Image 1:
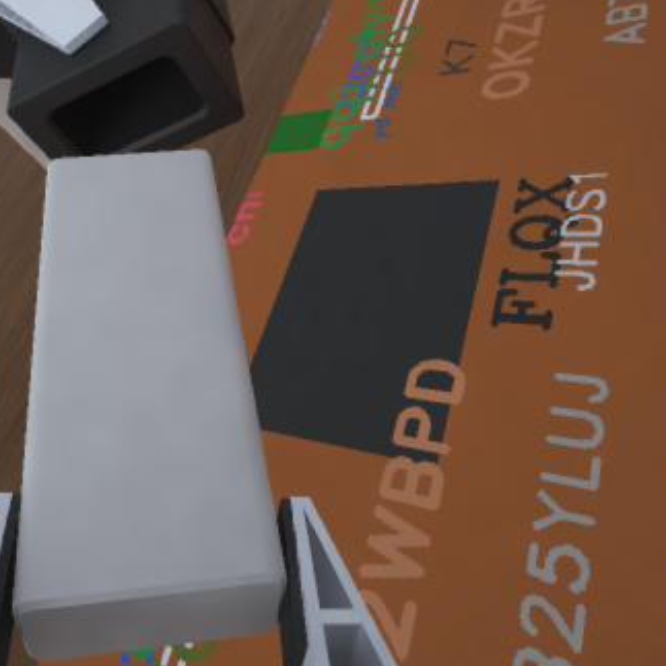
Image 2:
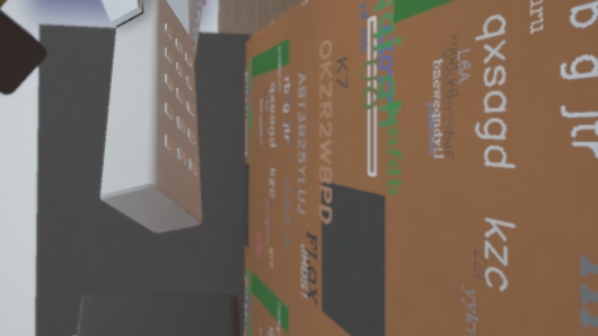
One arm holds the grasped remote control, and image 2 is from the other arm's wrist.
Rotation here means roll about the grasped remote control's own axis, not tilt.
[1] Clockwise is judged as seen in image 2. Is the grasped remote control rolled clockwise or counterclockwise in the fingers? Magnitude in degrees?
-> 3° clockwise
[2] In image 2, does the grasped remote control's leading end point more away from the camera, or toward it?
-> Toward
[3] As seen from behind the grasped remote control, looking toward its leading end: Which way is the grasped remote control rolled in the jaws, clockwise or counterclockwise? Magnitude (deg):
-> 3° counterclockwise
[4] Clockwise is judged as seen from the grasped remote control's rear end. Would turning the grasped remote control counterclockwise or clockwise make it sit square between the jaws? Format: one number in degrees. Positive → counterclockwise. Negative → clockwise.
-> -3
